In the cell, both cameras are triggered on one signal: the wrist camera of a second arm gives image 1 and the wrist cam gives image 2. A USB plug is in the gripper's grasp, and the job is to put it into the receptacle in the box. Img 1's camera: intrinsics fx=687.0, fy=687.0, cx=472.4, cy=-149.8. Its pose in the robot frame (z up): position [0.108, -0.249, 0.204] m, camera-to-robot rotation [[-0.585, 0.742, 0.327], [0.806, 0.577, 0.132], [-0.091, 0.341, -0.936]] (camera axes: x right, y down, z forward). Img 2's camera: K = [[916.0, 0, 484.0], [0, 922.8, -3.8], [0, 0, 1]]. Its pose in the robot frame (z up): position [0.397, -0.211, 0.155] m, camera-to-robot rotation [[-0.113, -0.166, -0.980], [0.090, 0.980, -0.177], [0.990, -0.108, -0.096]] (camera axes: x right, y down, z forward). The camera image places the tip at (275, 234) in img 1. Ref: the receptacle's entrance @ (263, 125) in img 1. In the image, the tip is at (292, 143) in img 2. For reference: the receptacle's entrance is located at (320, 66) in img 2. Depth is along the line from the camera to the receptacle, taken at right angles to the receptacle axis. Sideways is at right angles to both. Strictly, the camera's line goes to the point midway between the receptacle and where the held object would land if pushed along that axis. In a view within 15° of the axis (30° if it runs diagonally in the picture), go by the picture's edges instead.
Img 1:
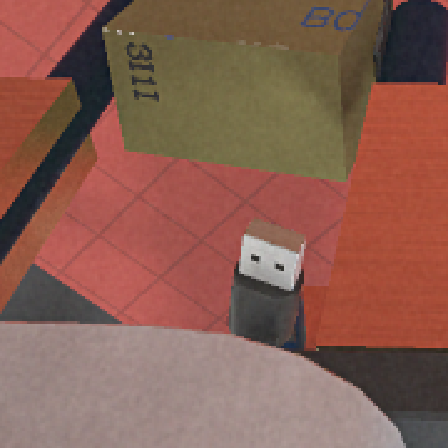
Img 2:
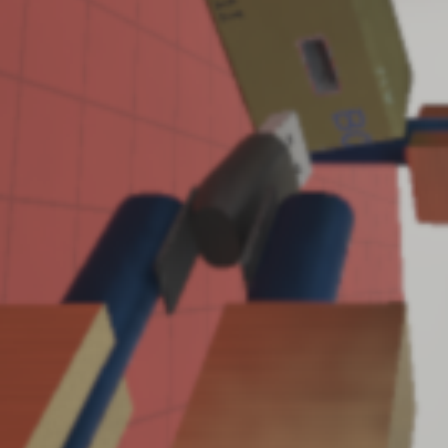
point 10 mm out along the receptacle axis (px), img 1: (267, 166)
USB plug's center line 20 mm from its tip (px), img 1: (265, 296)
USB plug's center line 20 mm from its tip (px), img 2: (252, 193)
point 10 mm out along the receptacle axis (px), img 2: (310, 91)
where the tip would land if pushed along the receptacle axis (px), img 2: (320, 66)
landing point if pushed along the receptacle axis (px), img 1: (263, 125)

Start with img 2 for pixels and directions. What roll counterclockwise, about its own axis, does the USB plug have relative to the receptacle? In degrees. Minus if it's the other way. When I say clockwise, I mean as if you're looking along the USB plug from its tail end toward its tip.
2

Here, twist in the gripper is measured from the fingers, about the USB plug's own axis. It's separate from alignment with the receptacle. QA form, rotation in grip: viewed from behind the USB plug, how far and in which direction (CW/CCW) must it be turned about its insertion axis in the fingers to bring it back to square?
11° CW

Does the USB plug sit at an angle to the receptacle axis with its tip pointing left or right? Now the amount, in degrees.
9° right

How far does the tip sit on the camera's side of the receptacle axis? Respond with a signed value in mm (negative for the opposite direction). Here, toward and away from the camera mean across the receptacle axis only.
0

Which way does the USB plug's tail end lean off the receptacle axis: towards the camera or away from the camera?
towards

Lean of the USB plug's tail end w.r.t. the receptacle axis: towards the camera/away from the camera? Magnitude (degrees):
9° towards

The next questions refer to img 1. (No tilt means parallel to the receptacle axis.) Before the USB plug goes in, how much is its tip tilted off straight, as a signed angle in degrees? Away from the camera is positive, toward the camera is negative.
-9°

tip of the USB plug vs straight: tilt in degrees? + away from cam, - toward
-9°
